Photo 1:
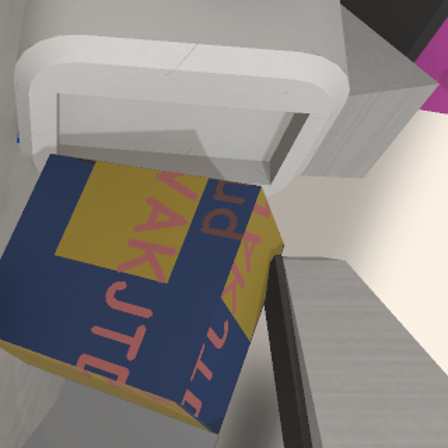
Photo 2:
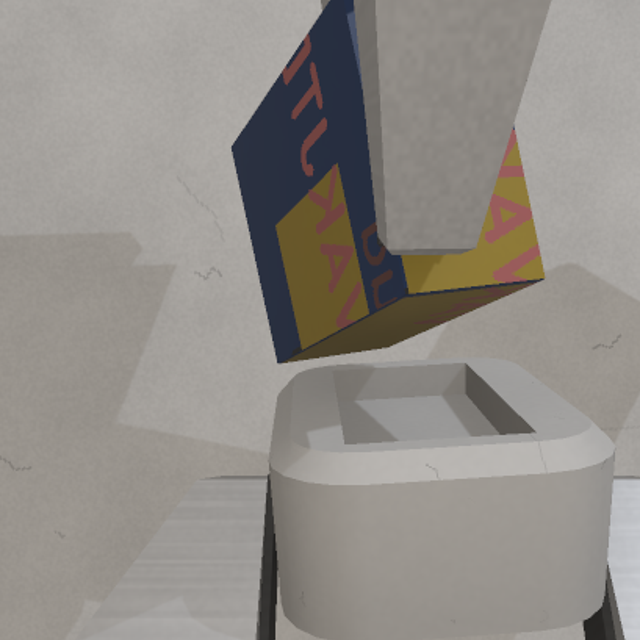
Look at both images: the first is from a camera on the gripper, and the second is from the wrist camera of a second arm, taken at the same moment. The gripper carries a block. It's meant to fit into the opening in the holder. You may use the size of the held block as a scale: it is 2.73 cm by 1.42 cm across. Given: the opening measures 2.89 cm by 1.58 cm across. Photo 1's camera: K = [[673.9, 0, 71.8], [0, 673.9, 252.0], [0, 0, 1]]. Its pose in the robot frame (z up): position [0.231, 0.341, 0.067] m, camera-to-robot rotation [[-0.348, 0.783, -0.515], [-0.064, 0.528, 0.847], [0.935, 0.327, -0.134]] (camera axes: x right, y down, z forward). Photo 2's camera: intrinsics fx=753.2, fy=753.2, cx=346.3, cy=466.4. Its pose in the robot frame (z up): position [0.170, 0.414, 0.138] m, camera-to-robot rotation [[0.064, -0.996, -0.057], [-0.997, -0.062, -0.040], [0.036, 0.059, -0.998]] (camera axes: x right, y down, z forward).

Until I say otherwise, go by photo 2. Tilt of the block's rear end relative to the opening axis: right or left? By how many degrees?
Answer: 11° left
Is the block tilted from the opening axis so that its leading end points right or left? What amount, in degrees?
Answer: 11° right
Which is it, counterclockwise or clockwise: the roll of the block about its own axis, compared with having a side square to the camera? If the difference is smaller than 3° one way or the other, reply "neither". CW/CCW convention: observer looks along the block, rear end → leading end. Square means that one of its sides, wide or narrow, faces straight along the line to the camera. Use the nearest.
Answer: counterclockwise
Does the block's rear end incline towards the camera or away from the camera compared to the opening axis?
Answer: away
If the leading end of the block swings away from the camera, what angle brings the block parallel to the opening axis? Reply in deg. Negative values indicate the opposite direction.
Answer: 17
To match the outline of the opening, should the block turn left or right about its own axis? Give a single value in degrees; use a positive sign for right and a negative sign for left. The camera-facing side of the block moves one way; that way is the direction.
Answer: -26
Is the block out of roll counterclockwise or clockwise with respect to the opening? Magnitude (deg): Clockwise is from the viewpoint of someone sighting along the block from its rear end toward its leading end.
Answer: 26° counterclockwise
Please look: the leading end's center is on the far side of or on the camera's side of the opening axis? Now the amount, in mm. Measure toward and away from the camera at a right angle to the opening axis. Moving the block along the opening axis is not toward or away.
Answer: 0.2 mm to the far side
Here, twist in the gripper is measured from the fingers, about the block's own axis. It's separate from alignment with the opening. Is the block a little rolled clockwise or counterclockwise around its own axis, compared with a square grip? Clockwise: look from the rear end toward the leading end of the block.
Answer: counterclockwise
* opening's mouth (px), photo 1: [172, 142]
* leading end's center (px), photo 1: [165, 198]
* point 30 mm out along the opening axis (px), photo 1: [166, 378]
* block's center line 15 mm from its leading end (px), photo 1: [119, 308]
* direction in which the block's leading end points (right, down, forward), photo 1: [0.39, -0.88, 0.26]
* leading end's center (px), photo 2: [394, 327]
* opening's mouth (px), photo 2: [416, 396]
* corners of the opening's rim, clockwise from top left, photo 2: [332, 370], [465, 362], [537, 432], [344, 444]
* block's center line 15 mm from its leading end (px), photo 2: [362, 174]
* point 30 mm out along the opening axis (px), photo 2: [410, 57]
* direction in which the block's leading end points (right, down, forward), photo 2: [0.21, 0.98, 0.03]
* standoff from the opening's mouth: 6.9 mm
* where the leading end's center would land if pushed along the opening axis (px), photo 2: [396, 396]
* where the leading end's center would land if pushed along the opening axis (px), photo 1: [166, 151]
